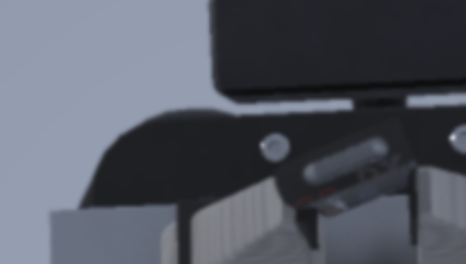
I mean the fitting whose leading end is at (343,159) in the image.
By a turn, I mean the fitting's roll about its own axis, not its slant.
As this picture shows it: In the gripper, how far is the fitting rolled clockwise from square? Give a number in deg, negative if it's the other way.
-20
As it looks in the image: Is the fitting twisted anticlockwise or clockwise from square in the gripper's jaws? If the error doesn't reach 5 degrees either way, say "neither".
Anticlockwise
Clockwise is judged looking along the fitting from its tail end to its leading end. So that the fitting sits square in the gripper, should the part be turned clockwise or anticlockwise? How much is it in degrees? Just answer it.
Anticlockwise, 20 degrees
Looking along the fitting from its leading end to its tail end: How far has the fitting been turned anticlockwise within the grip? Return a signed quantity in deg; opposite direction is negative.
+20
